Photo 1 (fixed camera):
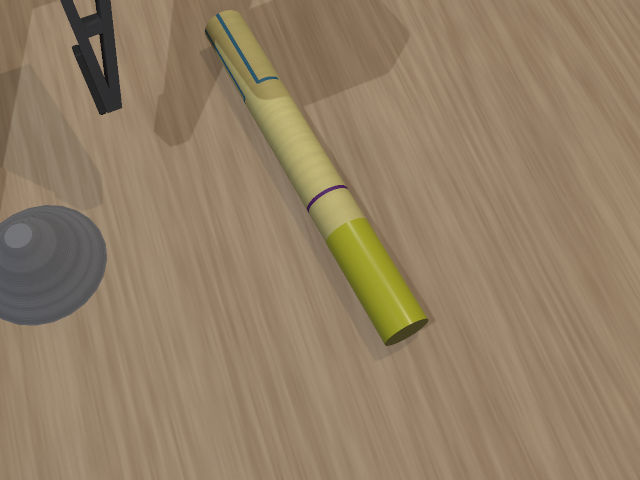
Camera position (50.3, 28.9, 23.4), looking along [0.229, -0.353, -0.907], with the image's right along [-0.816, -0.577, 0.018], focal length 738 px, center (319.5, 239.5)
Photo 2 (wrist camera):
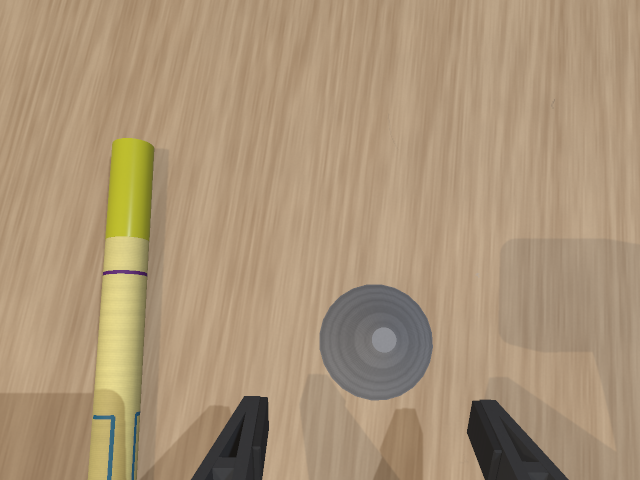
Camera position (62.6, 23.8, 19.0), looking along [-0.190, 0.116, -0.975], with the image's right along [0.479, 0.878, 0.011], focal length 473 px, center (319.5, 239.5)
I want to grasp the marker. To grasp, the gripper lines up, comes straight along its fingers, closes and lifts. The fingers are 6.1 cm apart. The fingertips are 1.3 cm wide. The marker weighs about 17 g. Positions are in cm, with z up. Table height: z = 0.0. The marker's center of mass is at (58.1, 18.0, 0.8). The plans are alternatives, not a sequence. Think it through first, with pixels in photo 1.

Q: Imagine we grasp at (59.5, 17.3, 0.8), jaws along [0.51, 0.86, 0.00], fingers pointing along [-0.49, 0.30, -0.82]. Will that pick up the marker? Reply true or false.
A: Open fingertips: (205, 161) and (361, 105)
Their height above the table: 0.8 cm
Way in: clear.
The fingers overlap it by 1.5 cm from their tips.
Width at the pads: 1.5 cm
Once gripped, the pads press on it about 5° from head-on.
Weight: about 17 g
Center of mass: (306, 165)
The pads can hold that.
Answer: true

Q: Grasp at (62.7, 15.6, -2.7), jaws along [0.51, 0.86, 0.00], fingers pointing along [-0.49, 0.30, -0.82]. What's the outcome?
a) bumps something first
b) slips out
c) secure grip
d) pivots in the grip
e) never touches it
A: Open fingertips: (182, 137) and (316, 90)
Their height above the table: -2.7 cm
Way in: a finger hits the table at (145, 52).
Answer: a

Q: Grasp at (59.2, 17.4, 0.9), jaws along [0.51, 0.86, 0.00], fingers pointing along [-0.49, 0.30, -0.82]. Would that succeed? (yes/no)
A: Open fingertips: (211, 166) and (368, 109)
Their height above the table: 0.9 cm
Way in: clear.
The fingers overlap it by 1.2 cm from their tips.
Width at the pads: 1.5 cm
Once gripped, the pads press on it about 5° from head-on.
Weight: about 17 g
Center of mass: (306, 165)
The pads can hold that.
Answer: yes

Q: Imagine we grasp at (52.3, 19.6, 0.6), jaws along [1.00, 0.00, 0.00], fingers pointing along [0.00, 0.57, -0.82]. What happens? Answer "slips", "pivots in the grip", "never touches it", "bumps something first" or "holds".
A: Open fingertips: (346, 242) and (502, 342)
Their height above the table: 0.6 cm
Way in: a finger hits the marker at (348, 198).
Answer: bumps something first

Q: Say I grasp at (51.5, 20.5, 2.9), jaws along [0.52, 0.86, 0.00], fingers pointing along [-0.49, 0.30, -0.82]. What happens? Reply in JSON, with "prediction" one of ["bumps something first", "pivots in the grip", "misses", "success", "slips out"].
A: Open fingertips: (344, 342) and (527, 266)
Their height above the table: 2.9 cm
Way in: clear.
Between the pads: nothing. They close 1.6 cm to the side of it.
Answer: {"prediction": "misses"}

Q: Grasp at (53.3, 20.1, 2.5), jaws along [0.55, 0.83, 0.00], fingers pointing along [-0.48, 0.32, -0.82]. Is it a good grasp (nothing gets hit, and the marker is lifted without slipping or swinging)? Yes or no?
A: Open fingertips: (299, 297) and (480, 233)
Their height above the table: 2.5 cm
Way in: clear.
Between the pads: nothing. They close 0.6 cm short of it.
Answer: No
